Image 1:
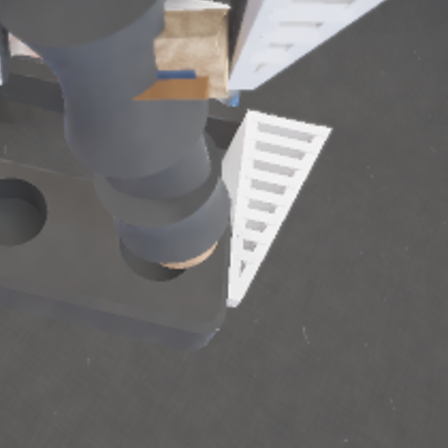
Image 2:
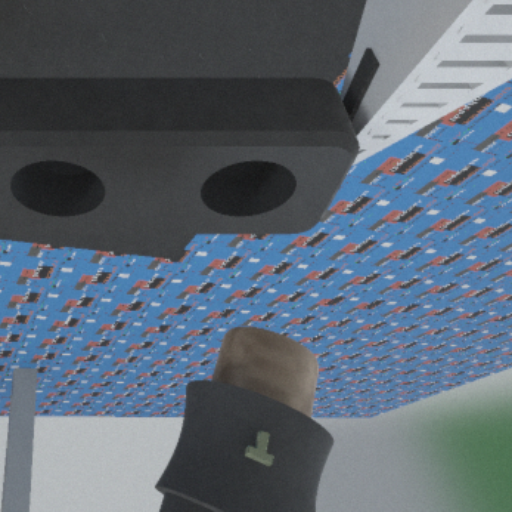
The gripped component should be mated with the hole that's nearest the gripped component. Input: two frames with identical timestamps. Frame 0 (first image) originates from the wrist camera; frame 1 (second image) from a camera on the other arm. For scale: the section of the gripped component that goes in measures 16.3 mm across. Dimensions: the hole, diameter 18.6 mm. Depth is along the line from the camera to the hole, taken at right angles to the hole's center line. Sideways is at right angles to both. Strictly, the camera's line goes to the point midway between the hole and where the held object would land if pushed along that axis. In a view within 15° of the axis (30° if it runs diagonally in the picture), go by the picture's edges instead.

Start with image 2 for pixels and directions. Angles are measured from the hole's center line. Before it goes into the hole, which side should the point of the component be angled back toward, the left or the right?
It should be angled back toward the left.
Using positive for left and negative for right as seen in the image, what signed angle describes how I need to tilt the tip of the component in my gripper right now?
22°
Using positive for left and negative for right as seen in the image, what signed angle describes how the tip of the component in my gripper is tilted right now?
-22°
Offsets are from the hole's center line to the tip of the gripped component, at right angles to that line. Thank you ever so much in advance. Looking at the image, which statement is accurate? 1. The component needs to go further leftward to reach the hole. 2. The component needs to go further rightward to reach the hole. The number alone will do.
2
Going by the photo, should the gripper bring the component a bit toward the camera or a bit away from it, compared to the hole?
A bit toward the camera, 9 mm.
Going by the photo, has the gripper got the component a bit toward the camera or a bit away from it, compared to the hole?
A bit away from the camera, 9 mm.
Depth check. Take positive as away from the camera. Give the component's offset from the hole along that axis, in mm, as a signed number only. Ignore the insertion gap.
+9
